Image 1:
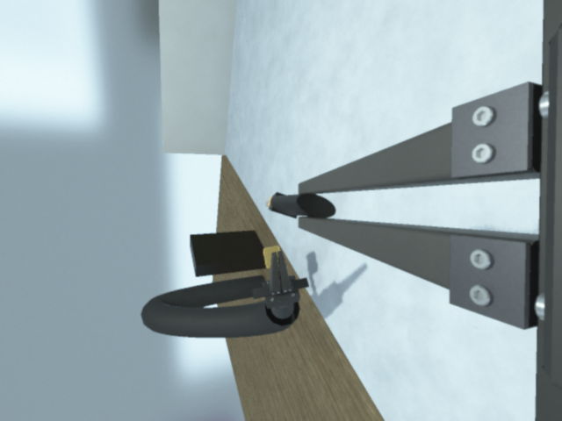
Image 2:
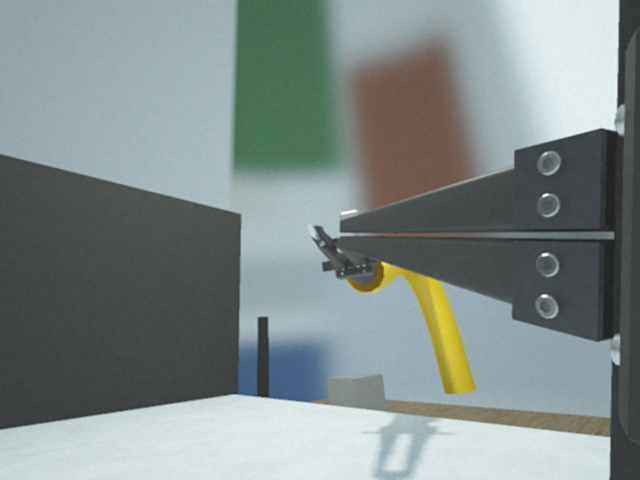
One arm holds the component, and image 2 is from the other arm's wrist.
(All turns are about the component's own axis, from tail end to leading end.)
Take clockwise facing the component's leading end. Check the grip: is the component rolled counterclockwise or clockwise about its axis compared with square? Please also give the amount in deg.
counterclockwise, 17°
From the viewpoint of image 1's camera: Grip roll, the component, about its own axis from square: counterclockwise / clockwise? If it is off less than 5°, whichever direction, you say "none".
clockwise
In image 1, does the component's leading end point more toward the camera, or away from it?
away
